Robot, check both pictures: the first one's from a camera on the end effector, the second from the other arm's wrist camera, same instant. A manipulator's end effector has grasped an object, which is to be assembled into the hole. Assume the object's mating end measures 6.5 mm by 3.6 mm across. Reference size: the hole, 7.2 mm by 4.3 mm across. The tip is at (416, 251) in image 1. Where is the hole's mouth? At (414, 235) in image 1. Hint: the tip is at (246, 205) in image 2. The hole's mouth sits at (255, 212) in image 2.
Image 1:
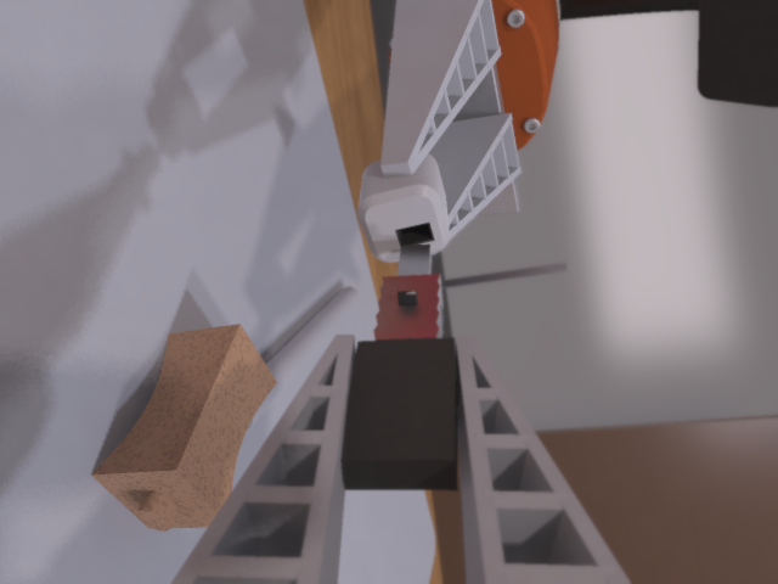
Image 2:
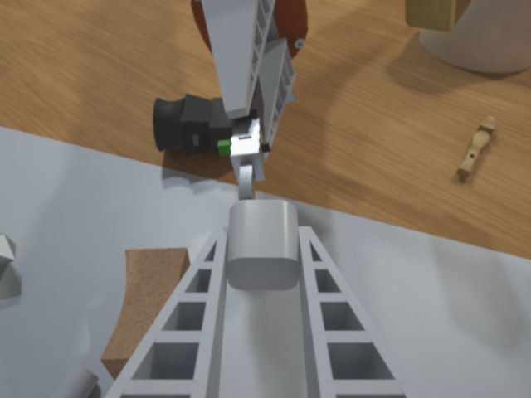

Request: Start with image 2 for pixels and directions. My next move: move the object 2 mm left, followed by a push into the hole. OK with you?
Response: Not yet. That move goes the wrong way. Swing the object's back end 3° closer to the camera, pivoting on its tip. Roll it 9° counterclockwise, as seen from its back end. Shift the object 2 mm right. Then push it straight in.
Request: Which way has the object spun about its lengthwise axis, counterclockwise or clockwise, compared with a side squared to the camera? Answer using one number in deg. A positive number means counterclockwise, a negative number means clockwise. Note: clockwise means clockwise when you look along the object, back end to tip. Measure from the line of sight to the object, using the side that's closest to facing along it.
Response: -12
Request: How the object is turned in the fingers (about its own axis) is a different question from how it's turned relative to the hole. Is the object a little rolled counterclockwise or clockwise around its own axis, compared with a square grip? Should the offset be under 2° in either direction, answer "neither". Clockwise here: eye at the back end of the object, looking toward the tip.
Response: counterclockwise
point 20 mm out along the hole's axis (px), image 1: (415, 290)
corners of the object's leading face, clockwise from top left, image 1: (401, 245), (430, 243), (431, 256), (402, 258)
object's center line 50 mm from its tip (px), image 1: (401, 432)
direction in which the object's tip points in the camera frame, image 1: [0.09, -0.62, 0.78]
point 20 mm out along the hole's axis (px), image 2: (256, 159)
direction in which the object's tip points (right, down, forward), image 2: [0.00, 0.76, -0.65]
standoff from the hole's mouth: 3 mm
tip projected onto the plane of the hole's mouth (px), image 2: (246, 212)
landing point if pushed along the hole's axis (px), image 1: (416, 244)
